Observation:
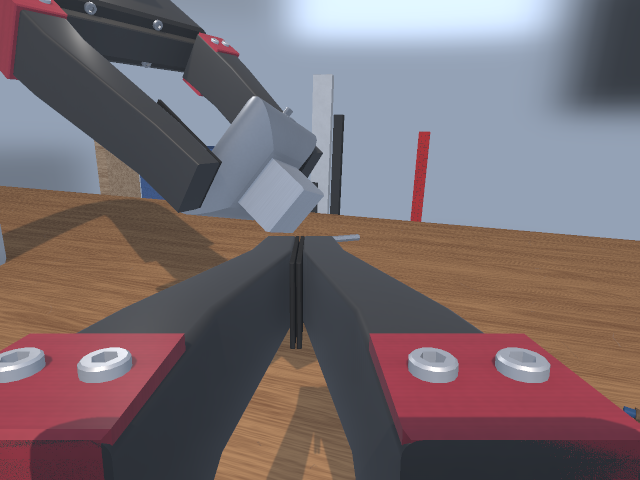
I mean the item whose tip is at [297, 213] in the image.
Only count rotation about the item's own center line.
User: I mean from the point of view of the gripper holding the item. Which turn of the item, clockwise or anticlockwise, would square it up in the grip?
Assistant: Clockwise

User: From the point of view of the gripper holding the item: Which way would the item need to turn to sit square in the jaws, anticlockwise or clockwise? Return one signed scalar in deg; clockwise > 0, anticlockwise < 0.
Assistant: 18

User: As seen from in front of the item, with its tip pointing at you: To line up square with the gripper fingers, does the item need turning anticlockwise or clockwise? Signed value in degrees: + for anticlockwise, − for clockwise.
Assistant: 18
